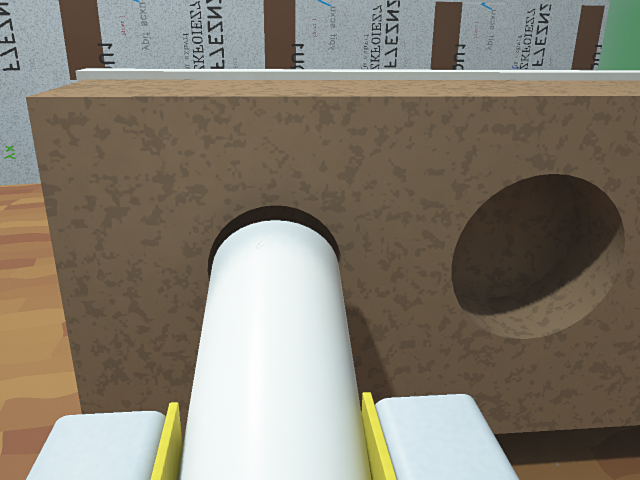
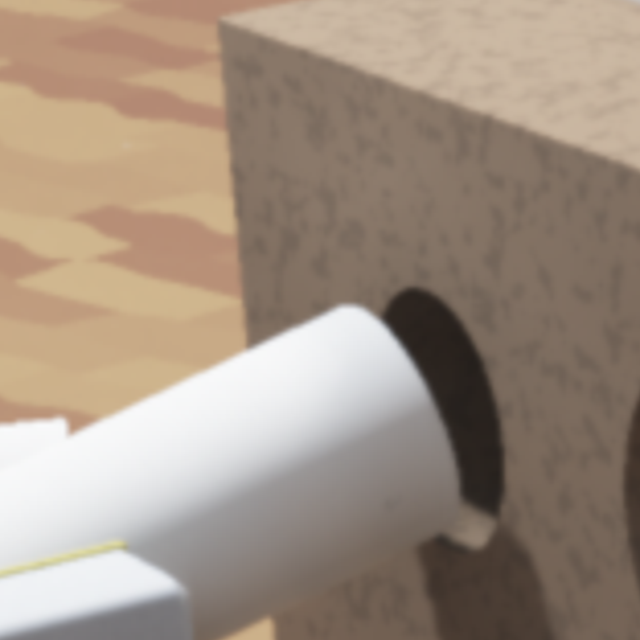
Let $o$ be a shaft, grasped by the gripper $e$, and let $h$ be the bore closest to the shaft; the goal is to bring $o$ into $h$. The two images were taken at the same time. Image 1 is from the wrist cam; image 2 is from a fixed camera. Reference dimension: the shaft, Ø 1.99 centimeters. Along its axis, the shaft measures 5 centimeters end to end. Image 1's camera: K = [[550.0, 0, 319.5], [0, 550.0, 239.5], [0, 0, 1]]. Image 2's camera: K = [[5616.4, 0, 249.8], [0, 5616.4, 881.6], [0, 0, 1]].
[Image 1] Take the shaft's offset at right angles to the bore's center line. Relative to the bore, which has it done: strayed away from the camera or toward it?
toward

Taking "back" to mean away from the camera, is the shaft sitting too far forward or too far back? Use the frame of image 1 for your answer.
too far forward

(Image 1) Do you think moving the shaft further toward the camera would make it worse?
Yes

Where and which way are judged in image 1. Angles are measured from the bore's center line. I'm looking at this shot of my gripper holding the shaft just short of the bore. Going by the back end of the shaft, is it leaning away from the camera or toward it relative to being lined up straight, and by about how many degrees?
Away from the camera, 13°

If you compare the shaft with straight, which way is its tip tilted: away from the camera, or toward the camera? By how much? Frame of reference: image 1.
Toward the camera, 13 degrees

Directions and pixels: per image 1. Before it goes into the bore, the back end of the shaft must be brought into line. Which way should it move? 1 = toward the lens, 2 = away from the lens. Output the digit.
1

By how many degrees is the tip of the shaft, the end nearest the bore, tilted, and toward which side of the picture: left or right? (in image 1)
2° to the right
